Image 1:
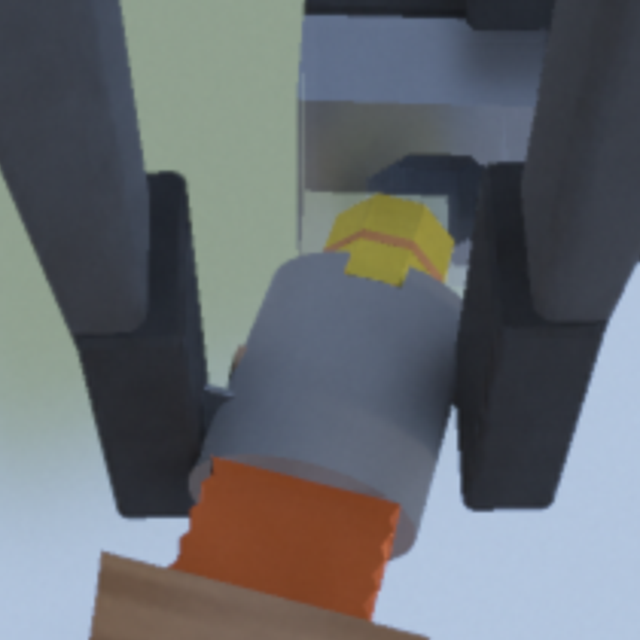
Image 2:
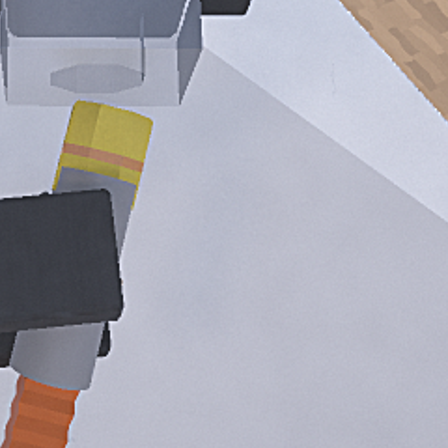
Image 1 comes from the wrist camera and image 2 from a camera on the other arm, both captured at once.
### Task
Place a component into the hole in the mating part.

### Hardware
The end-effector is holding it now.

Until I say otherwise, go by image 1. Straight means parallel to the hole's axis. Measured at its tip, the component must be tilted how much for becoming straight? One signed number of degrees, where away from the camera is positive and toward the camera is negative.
-14.5°
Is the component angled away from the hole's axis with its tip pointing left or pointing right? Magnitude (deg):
right, 10.3°
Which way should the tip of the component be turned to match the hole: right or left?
Left
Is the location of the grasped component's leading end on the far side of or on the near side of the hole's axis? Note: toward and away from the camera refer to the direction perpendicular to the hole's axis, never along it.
far side
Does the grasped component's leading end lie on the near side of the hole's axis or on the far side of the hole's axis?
far side
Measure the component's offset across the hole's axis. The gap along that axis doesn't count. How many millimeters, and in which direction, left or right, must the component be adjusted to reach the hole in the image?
3.5 mm, right
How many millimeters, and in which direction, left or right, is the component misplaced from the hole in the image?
3.5 mm, left
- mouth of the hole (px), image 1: (435, 200)
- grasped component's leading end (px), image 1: (393, 243)
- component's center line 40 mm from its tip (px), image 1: (278, 575)
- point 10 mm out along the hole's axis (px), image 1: (433, 292)
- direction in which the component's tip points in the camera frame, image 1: [0.26, -0.67, 0.69]
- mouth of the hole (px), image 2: (96, 79)
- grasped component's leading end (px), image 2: (113, 110)
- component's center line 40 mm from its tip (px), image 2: (35, 430)
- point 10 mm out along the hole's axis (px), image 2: (97, 156)
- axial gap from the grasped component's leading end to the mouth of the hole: 3.1 mm
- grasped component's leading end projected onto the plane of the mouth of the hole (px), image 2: (112, 87)
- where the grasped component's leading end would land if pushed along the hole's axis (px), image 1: (394, 215)
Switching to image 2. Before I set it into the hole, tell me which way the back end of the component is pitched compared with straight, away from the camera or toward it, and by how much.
Away from the camera by 10.3°
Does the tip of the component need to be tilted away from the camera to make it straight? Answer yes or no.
yes
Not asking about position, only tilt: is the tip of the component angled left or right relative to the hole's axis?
right
